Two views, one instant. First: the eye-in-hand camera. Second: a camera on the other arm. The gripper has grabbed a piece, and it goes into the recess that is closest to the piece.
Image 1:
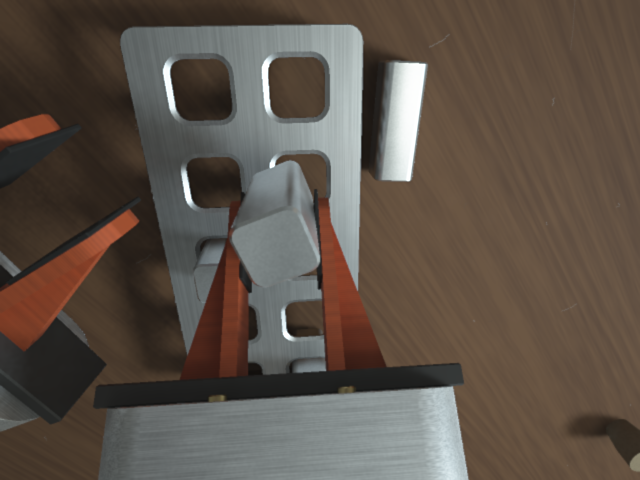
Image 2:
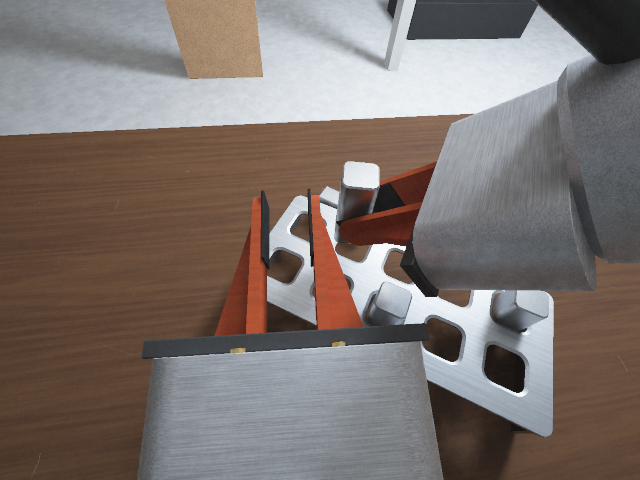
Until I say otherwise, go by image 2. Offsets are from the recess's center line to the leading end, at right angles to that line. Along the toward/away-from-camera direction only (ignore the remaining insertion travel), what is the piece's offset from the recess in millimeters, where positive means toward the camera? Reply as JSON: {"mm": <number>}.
{"mm": 7.1}

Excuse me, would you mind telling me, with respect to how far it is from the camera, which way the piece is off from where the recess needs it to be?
Too near the camera

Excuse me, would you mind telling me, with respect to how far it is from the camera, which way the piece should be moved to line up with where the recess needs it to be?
Farther from the camera

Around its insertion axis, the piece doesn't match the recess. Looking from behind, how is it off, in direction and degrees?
Counter-clockwise by 19.7°

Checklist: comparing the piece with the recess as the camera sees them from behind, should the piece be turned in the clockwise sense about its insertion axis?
Yes

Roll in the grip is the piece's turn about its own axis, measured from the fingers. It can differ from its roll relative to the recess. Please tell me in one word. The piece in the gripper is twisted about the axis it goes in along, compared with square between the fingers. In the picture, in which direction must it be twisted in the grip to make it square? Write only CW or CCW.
CW

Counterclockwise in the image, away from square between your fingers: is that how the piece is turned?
Yes

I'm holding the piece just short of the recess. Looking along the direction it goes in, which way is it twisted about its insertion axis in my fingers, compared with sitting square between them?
Counterclockwise

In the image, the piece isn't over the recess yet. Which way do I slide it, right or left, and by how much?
Right, 4.8 mm

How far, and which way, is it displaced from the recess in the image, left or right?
4.8 mm left

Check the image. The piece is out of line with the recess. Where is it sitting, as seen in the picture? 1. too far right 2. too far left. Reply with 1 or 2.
2
